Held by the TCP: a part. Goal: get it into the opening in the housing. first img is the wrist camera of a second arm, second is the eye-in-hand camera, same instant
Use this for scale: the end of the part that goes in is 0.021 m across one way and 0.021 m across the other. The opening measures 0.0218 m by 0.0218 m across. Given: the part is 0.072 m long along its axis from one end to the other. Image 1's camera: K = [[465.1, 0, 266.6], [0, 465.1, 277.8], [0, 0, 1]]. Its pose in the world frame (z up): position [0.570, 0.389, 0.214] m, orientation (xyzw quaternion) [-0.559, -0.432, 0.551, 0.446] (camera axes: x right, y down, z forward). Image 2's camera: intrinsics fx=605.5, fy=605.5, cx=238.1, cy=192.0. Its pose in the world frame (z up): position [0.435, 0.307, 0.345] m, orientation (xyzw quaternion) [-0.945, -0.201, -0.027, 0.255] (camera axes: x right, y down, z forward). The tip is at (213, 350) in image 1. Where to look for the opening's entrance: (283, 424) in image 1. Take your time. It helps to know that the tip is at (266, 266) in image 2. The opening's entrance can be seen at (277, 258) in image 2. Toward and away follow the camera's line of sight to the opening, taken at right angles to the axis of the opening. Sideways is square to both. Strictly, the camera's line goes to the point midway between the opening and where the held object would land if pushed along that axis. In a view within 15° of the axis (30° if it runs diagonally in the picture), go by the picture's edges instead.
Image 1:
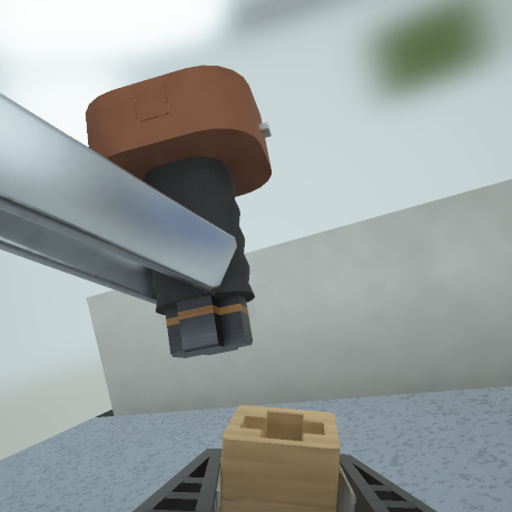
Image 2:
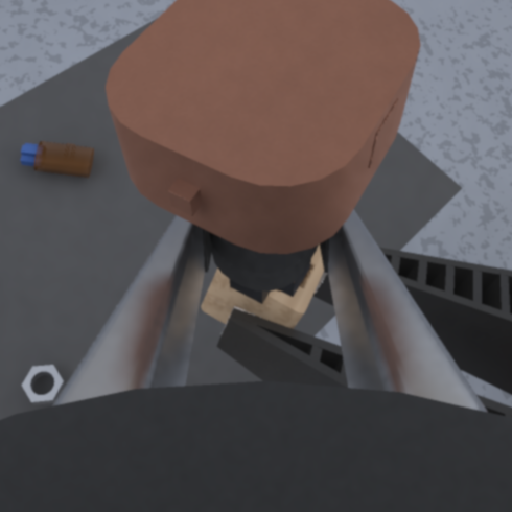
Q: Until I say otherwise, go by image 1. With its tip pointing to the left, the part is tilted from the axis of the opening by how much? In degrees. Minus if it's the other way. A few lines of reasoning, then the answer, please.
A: Tip at (213, 350)
50 mm back along its center line: (188, 185)
If it were straight, that would be at (223, 169)
The difference has a component of 38.9 px to the left
At about 3.5 px/mm, that's 38.9 / 3.5 = 11.1 mm
Its rear end leans asin(11.1 / 50) = 13° that way, so its tip points to the right
Answer: -13

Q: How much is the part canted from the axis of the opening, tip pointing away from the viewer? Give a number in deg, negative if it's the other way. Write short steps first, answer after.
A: If it were straight, the part would be seen about 80° from end-on
It's seen about 96° from end-on
Its rear end leans 96 - 80 = 16° away from the viewer, so its tip points toward the viewer
Answer: -16

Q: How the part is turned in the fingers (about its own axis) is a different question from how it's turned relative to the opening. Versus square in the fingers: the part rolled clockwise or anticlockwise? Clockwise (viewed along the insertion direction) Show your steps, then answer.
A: Across its tip, its midline runs from (179, 357) to (247, 344)
Square in the fingers, that would run from (177, 356) to (247, 345)
So it's rolled about 30° clockwise
Answer: Clockwise

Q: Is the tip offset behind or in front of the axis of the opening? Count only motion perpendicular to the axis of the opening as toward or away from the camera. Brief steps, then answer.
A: Image 1: tip at (213, 350), opening at (283, 424)
Image 2: tip at (266, 266), opening at (277, 258)
Let g be the gap along the axis, d the offset away from image 1's camera, and s the offset to the right in image 1
s ≈ -20.2 mm
In image 1 it looks 17.9 mm out along the axis: 0.95 g + 0.32 d + 0.03 s = 17.9
In image 2 it looks -1.7 mm across the axis (right is positive): -0.99 d - 0.12 s = -1.7
Solving: g = 18.1 mm, d = 4.2 mm
Answer: Behind

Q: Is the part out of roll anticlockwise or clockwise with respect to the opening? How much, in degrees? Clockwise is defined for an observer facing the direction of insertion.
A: 5 degrees clockwise

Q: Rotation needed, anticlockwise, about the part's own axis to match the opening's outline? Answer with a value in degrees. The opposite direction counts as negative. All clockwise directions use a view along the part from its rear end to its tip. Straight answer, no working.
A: +5
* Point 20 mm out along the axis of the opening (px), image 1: (287, 350)
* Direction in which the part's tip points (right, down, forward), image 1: [0.18, 0.96, -0.23]
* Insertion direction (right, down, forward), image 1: [-0.06, 1.00, 0.02]
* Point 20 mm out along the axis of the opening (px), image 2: (300, 217)
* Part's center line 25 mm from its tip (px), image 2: (266, 212)
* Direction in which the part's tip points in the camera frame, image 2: [0.04, 0.59, 0.81]
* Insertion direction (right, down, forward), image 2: [-0.28, 0.66, 0.69]
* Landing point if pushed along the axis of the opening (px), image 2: (246, 303)
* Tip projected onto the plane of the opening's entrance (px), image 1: (209, 415)
